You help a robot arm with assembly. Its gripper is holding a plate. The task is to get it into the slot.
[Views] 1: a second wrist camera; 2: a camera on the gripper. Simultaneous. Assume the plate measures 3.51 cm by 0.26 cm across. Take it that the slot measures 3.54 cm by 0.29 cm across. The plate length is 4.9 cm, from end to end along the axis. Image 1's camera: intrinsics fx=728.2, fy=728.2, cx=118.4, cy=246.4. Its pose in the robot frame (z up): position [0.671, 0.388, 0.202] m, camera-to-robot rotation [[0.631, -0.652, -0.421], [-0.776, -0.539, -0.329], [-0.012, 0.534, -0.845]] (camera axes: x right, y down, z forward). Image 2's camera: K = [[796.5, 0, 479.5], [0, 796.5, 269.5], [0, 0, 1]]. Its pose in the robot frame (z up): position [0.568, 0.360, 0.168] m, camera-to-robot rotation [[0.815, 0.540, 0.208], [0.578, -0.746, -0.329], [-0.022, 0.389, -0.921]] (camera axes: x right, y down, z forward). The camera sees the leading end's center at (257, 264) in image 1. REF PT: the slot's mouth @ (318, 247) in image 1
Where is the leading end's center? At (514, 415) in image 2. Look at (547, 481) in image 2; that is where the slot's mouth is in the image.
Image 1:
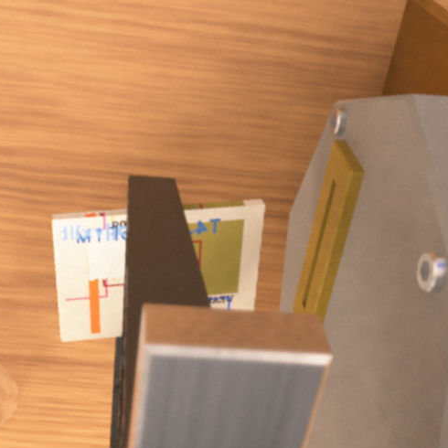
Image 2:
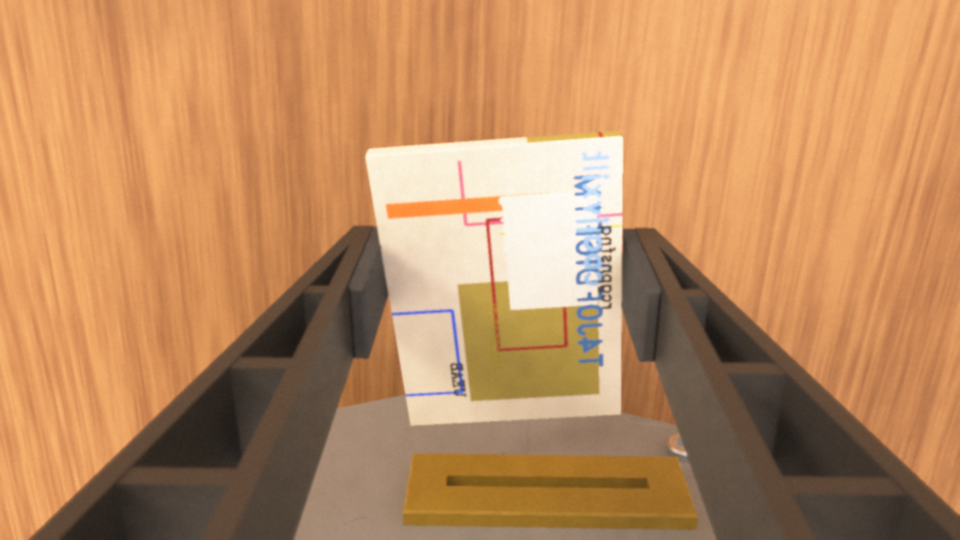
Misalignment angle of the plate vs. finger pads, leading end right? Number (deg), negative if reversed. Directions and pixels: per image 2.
5

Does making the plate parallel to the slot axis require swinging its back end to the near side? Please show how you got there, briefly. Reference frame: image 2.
If it were straight, the plate would be seen about 57° from end-on
It's seen about 49° from end-on
Its back end leans 57 - 49 = 8° to the near side, so its leading end points to the far side
=> no

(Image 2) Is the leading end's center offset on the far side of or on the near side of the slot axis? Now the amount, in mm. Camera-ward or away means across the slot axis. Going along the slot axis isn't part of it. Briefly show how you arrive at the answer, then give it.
Image 2: leading end at (514, 415), slot at (547, 481)
Image 1: leading end at (257, 264), slot at (318, 247)
Let g be the gap along the axis, d the offset away from image 2's camera, and s the offset to the right in image 2
s ≈ -5.9 mm
In image 2 it looks 10.5 mm out along the axis: 0.79 g + 0.61 d + 0.02 s = 10.5
In image 1 it looks 5.2 mm across the axis (down is positive): -0.57 d - 0.82 s = 5.2
Solving: g = 13.9 mm, d = -0.6 mm
=> near side, 0.6 mm

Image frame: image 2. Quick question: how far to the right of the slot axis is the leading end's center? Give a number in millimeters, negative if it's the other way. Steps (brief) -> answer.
Leading end at (514, 415), slot at (547, 481)
Gap along the axis ≈ 13.7 mm
Pushed straight in, it lands at (513, 482)
Its miss has a component of 33.8 px left
Scale that way ≈ 5.72 px/mm
Offset = 33.8 / 5.72 = 5.9 mm
=> -5.9

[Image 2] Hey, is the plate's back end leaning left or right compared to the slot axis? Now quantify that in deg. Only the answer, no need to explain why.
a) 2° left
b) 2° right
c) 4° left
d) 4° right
c

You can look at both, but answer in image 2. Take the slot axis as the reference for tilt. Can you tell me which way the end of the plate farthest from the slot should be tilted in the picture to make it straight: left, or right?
Right
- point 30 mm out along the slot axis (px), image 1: (193, 239)
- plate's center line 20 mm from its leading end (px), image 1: (176, 271)
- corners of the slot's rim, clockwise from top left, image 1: (333, 178), (336, 184), (304, 309), (302, 302)
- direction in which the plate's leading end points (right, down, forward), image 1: [0.99, -0.08, 0.09]
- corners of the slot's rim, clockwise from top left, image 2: (446, 475), (647, 478), (650, 488), (445, 485)
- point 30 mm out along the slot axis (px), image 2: (553, 329)
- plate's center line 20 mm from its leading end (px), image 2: (506, 317)
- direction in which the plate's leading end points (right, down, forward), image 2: [0.08, 0.86, 0.50]
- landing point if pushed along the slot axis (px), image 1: (313, 268)

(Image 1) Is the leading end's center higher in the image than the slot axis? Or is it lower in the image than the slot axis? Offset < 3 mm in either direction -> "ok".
lower

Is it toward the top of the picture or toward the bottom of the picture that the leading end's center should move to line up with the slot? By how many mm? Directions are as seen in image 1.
up, 5.1 mm

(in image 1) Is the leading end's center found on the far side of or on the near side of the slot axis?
far side

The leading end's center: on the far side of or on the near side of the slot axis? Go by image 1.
far side
